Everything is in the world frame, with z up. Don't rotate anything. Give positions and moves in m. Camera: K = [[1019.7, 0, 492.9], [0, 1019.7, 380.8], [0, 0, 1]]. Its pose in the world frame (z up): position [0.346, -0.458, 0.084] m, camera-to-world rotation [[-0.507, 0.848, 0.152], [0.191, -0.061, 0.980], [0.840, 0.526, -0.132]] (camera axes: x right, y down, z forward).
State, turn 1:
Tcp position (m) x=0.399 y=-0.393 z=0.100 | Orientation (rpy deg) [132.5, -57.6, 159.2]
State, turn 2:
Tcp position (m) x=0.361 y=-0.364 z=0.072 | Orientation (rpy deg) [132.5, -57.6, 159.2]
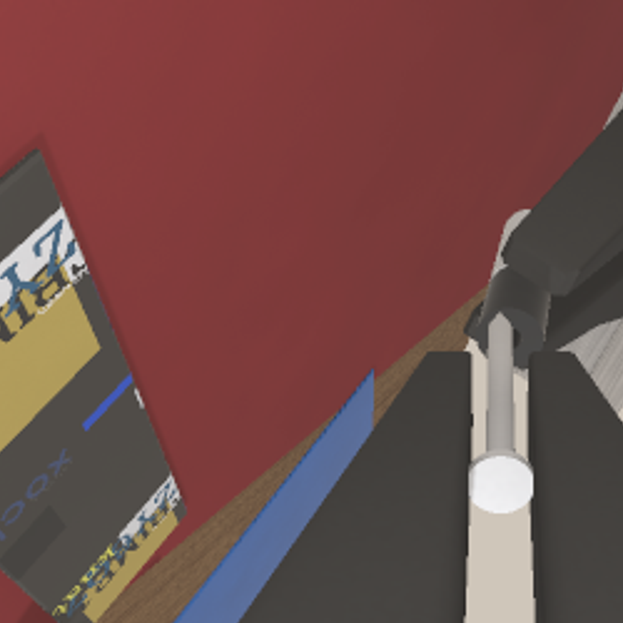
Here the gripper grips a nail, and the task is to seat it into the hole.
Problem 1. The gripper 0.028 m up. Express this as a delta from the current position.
x=0.000 y=0.000 z=0.028

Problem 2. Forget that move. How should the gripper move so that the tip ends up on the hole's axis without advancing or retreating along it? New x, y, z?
x=0.368 y=-0.360 z=0.075

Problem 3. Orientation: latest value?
[132.5, -57.6, 159.2]
